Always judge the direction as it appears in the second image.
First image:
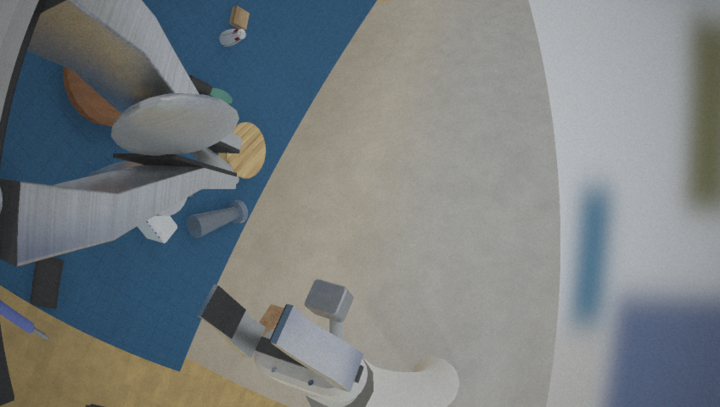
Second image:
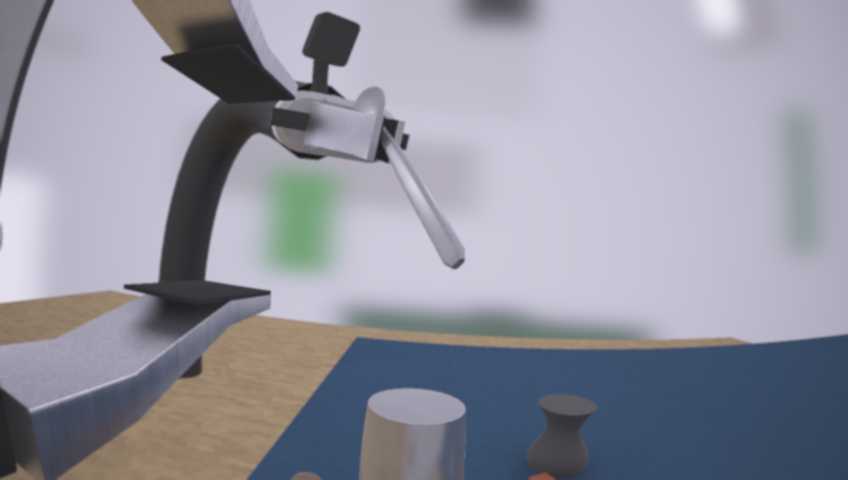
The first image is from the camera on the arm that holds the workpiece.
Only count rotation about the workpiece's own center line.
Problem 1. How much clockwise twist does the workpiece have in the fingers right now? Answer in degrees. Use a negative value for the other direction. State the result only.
19.8
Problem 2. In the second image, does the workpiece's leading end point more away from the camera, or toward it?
toward
